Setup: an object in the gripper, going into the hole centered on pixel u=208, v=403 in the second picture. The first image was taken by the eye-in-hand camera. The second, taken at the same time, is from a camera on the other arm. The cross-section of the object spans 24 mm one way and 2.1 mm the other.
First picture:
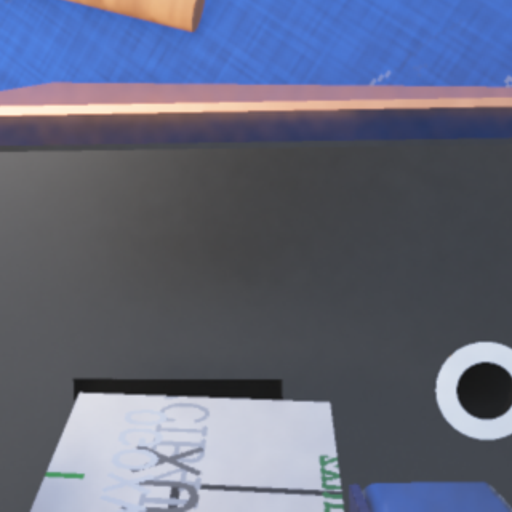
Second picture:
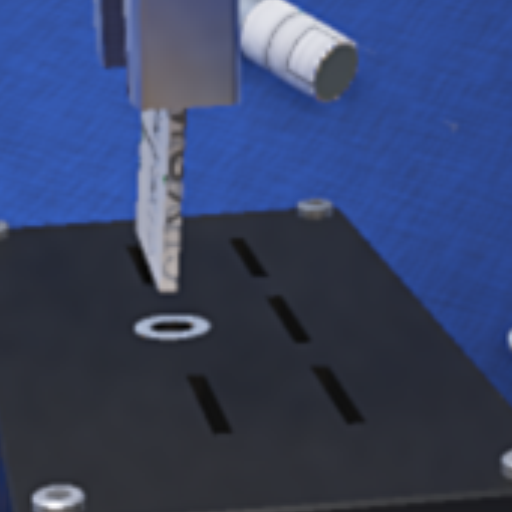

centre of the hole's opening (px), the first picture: [177, 390]
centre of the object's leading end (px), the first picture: [202, 407]
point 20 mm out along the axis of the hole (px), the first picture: [172, 475]
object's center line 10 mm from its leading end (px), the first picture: [194, 465]
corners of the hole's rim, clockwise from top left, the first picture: [73, 378], [282, 379], [282, 401], [73, 401]
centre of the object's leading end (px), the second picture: [155, 260]
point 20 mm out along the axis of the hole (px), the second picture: [206, 257]
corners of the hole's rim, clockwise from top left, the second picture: [185, 375], [204, 374], [233, 433], [213, 434]
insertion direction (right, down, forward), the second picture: [0.04, 0.88, 0.47]
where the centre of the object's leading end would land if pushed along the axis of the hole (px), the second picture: [159, 399]
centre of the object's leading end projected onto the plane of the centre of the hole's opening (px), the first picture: [201, 336]
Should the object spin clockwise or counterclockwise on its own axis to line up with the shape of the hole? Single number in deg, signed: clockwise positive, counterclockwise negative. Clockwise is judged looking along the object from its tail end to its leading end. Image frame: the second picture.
0
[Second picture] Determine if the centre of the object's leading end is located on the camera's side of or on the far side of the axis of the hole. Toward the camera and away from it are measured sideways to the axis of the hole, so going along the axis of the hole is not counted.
far side
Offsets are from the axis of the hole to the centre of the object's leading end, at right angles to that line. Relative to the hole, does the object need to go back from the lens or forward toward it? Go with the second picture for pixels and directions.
Forward toward the lens, 2.1 mm.
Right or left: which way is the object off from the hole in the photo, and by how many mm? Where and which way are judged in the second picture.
Left, 6.7 mm
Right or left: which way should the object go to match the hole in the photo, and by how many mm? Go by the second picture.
Right, 6.7 mm
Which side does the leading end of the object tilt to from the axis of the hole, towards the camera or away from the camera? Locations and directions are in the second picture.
away
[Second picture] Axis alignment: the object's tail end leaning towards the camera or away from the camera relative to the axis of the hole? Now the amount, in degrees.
towards, 4 degrees
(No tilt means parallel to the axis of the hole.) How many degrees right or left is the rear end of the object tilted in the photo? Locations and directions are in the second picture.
5° right.
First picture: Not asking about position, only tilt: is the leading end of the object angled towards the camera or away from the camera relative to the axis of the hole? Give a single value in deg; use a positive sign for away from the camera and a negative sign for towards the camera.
-4
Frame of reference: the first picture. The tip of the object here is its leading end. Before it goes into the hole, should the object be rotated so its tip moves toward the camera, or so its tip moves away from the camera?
It should be rotated so its tip moves away from the camera.
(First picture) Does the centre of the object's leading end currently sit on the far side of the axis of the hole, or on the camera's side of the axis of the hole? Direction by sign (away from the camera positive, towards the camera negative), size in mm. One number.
-6.5
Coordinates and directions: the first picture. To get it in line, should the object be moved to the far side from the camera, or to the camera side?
To the far side from the camera, 6.5 mm.
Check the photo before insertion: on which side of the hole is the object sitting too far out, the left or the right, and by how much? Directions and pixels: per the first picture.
The right, 2.7 mm
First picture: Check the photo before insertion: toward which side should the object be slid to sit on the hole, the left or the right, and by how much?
The left, 2.7 mm
